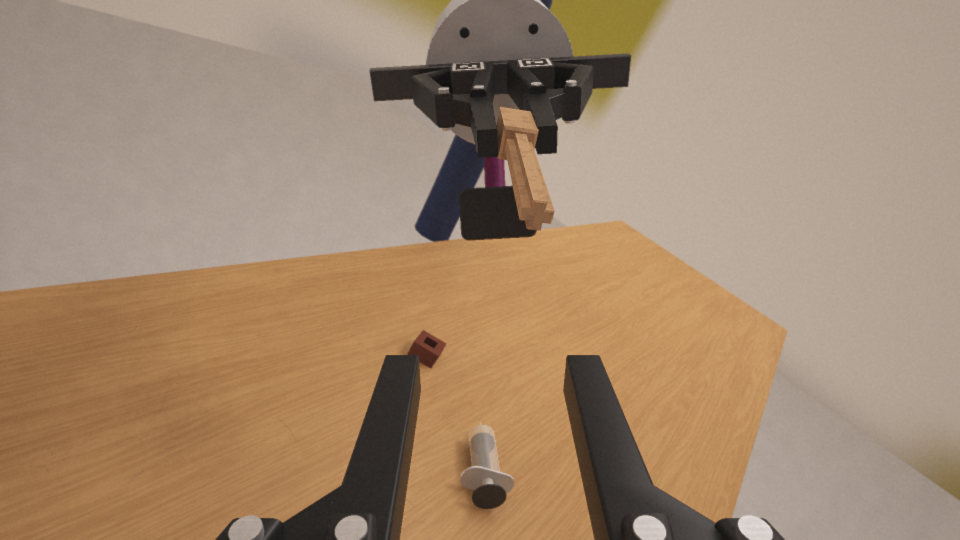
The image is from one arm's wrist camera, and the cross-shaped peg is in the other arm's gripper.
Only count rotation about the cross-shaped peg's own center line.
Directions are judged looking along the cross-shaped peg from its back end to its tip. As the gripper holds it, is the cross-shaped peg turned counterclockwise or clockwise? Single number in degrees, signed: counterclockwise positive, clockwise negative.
12
